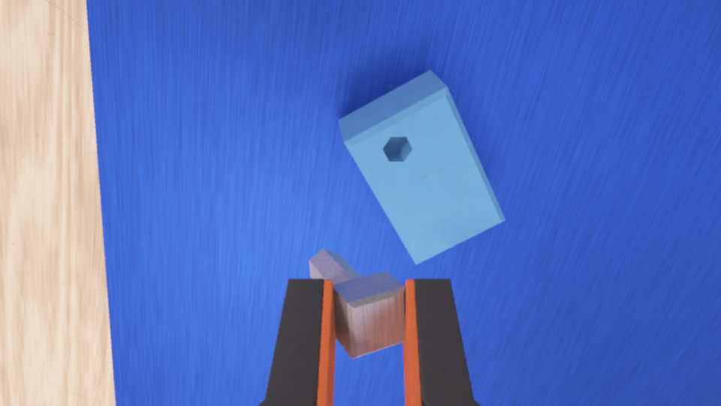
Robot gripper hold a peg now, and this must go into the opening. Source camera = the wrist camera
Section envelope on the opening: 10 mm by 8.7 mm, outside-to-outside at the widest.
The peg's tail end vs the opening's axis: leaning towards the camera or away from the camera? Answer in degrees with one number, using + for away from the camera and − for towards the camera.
-7

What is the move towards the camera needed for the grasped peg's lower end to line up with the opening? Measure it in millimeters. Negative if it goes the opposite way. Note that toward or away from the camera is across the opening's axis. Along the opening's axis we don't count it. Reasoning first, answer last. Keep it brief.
Tip at [324, 265], opening at [397, 149]
Gap along the axis ≈ 39.3 mm
Pushed straight in, it lands at [316, 196]
Its miss has a component of 23.4 px away from the camera
Scale that way ≈ 2.75 px/mm
Offset = 23.4 / 2.75 = 8.5 mm
Answer: 8.5

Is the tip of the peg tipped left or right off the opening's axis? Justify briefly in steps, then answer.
Tip at [324, 265]
30 mm back along its center line: [373, 317]
If it were straight, that would be at [333, 346]
The difference has a component of 46.6 px right
At about 4.71 px/mm, that's 46.6 / 4.71 = 9.9 mm
Its tail end leans asin(9.9 / 30) = 19° that way, so its tip points left
Answer: left
